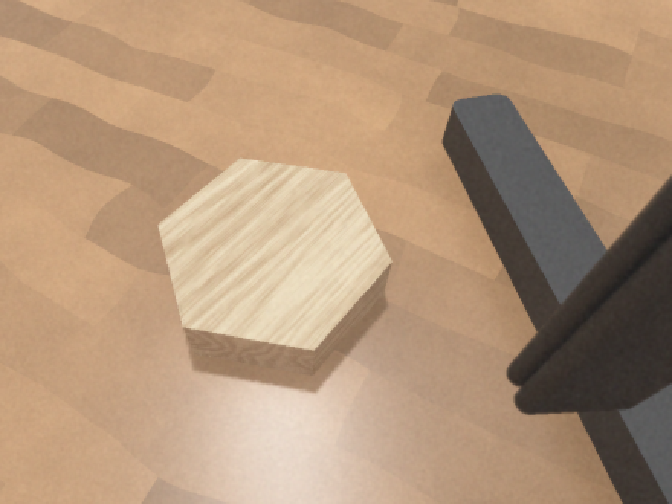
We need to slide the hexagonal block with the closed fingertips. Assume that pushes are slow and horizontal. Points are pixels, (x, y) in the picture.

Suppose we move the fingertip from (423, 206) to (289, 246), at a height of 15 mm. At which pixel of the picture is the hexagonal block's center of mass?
(273, 259)

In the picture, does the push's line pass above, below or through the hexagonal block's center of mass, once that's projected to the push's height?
Through it

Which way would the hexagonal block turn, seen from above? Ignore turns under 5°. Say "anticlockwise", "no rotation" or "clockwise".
no rotation
